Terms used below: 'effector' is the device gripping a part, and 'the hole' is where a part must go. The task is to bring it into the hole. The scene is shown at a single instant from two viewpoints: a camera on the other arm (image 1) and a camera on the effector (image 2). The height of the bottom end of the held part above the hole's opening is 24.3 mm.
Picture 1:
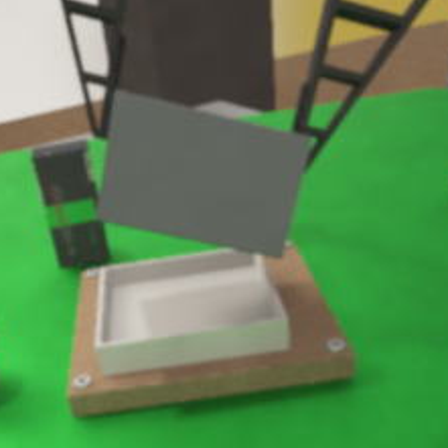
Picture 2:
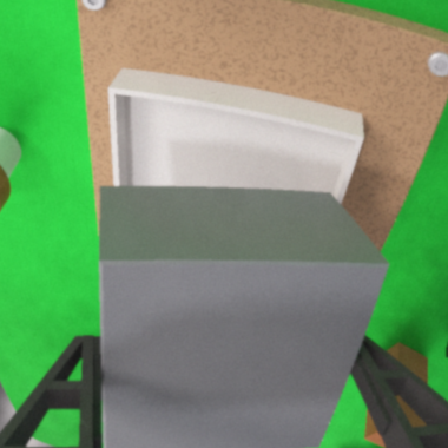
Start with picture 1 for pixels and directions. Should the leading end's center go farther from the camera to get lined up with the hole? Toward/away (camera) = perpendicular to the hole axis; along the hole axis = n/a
Yes
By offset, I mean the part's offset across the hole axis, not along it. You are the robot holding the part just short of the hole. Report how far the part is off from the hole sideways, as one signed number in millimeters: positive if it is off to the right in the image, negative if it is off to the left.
+2.0 mm
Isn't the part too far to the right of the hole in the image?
Yes
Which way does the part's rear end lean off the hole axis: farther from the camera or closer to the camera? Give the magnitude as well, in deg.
19° farther
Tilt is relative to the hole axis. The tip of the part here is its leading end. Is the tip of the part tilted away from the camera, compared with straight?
No
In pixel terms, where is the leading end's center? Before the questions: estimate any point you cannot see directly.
(182, 235)
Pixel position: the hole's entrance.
(184, 290)
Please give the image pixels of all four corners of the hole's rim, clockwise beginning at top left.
(104, 268), (253, 246), (282, 317), (99, 344)
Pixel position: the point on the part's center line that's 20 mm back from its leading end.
(194, 173)
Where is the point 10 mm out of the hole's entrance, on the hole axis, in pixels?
(180, 265)
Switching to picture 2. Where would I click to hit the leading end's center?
(208, 284)
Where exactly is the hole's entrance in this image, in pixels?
(221, 203)
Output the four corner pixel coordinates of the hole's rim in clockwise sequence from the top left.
(114, 93), (356, 140), (301, 294), (122, 252)
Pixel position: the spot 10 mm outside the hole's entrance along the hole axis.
(215, 226)
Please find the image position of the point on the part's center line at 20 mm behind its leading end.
(222, 331)
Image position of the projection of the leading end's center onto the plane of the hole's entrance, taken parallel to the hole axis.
(225, 224)
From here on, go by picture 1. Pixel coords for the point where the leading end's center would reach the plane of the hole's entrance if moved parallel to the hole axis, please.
(190, 299)
